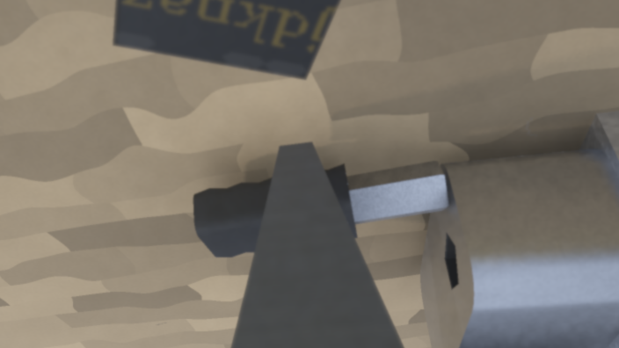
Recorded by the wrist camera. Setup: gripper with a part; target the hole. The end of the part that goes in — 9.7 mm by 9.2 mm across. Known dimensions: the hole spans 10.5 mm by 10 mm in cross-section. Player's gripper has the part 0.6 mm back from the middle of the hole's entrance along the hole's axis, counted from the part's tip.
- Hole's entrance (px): (451, 262)
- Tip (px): (442, 186)
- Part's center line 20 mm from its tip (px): (334, 204)
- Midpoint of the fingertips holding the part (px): (302, 194)
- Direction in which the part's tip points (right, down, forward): [0.96, -0.17, -0.22]
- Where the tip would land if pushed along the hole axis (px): (446, 186)
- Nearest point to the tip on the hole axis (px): (447, 262)
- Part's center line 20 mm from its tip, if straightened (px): (333, 196)
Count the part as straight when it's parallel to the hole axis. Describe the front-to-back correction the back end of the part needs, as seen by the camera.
Leaning toward the camera
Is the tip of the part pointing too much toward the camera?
Yes
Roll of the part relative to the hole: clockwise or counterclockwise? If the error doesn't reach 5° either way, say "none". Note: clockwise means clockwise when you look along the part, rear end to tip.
Clockwise
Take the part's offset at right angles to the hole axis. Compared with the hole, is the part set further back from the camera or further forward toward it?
Further forward
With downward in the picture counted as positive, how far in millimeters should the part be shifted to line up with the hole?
+14.1 mm
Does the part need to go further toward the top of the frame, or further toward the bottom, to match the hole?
Further toward the bottom
